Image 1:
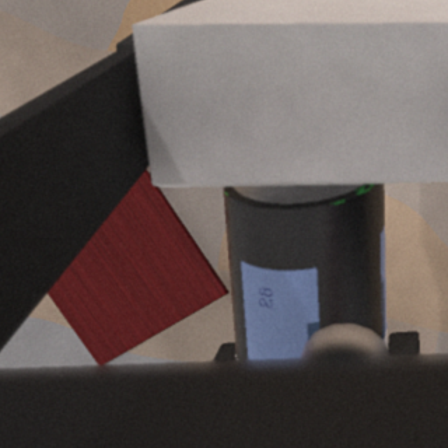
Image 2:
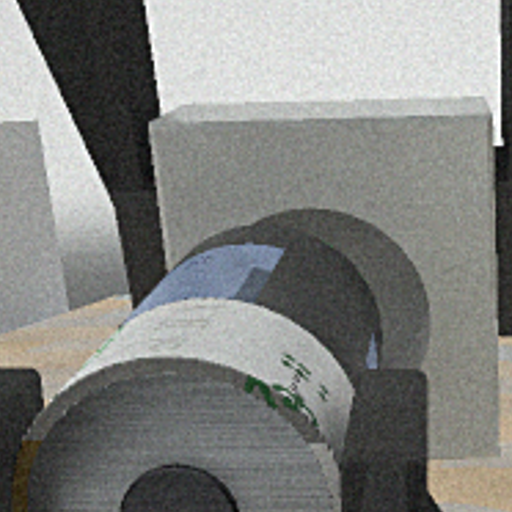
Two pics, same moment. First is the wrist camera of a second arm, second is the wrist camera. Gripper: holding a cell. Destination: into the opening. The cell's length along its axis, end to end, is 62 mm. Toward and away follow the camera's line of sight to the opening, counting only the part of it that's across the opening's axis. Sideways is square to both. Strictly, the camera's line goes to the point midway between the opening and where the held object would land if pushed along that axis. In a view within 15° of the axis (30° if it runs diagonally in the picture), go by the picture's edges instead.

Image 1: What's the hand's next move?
Move the cell 0.6 cm to the right. Then push it straight in.
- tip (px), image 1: [306, 169]
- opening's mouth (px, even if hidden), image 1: [332, 121]
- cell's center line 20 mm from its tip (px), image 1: [310, 253]
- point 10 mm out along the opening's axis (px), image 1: [334, 165]
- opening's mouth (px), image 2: [316, 322]
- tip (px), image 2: [270, 334]
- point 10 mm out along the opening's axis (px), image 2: [310, 341]
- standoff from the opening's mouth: 1.0 cm
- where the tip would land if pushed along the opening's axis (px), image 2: [278, 315]
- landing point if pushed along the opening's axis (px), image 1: [303, 124]
